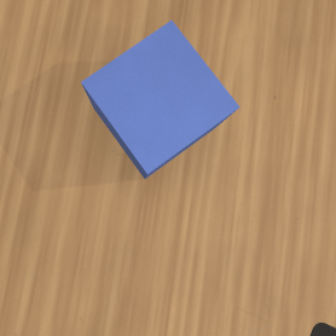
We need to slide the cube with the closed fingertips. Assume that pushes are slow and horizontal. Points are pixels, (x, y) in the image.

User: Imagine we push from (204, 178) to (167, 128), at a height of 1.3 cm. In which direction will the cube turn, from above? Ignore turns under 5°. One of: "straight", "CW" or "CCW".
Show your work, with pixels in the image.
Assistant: In the image, it goes mostly up.
The center of mass is at (156, 107). Projected to the push's height, it's at (155, 112).
The push's line passes through the center of mass.
Pushing up, through the center of mass, slides it with almost no turn.
Answer: straight
